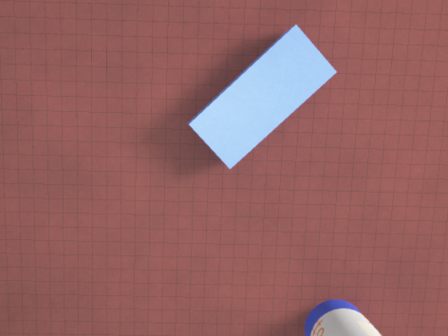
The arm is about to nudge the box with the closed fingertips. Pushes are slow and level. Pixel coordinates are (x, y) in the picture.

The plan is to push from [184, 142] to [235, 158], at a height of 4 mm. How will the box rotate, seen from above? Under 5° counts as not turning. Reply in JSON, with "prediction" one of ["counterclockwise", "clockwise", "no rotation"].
{"prediction": "counterclockwise"}
